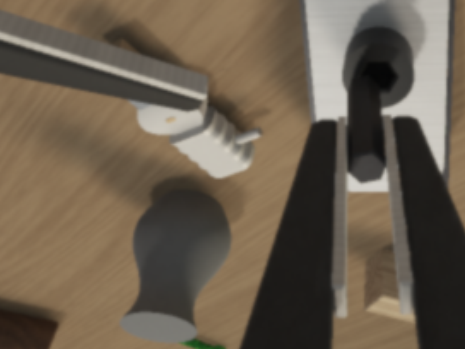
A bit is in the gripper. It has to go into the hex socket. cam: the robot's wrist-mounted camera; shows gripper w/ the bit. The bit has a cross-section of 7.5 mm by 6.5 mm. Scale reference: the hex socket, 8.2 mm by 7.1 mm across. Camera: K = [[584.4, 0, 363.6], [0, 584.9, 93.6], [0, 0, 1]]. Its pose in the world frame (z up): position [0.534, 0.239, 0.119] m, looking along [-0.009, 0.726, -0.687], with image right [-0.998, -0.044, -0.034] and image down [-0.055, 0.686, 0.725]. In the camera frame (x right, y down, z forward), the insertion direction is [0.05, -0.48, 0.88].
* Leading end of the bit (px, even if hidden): (363, 88)
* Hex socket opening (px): (377, 77)
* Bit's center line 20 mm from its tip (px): (365, 135)
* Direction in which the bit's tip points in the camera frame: [-0.02, -0.46, 0.89]
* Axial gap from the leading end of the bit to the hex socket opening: 2 mm
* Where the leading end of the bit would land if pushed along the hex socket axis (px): (363, 84)
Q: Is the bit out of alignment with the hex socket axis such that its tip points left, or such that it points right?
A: Left
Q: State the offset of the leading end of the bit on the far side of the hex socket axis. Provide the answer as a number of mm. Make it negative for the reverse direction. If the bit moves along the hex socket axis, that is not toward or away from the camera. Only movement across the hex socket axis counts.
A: 2
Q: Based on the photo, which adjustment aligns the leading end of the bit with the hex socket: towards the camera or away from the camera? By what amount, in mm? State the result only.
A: 2 mm towards
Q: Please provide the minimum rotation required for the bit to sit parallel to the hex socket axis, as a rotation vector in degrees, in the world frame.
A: [-1, 4, 1]
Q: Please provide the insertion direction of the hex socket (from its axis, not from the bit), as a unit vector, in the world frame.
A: [-0.03, 0.31, -0.95]
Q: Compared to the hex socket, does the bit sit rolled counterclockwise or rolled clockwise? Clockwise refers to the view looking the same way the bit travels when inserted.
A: Counterclockwise
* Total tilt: 4°
